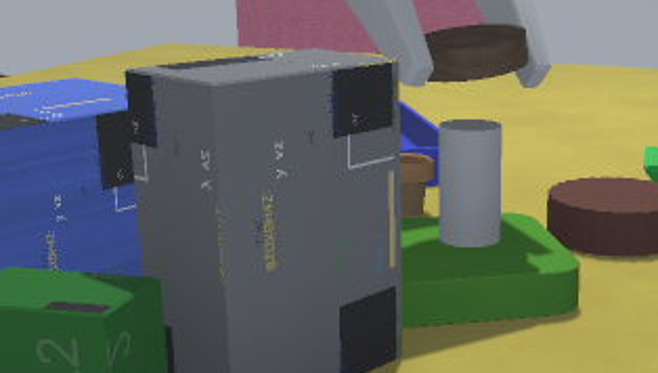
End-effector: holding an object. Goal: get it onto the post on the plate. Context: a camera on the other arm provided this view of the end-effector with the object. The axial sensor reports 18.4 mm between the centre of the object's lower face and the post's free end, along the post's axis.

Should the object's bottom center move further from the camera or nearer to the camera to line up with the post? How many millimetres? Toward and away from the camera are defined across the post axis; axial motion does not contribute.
Unclear from this view: somewhere between 13 mm nearer and 3 mm further. I'd look again from closer, or from another side.
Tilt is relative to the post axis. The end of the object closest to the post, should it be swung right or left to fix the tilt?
It should be swung left.
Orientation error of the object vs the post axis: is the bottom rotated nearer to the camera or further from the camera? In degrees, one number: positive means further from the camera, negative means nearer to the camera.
5
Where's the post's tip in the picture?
[470, 124]
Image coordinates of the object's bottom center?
[471, 67]
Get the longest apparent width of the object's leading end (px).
116
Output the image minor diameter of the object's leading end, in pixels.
26
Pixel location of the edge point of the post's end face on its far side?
[470, 119]
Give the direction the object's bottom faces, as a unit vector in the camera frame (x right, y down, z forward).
[0.10, 0.92, 0.37]
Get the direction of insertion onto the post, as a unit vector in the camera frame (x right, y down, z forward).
[-0.03, 0.96, 0.29]
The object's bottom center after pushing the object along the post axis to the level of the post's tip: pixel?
[470, 121]
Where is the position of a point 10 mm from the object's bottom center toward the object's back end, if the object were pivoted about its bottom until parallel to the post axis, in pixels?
[471, 37]
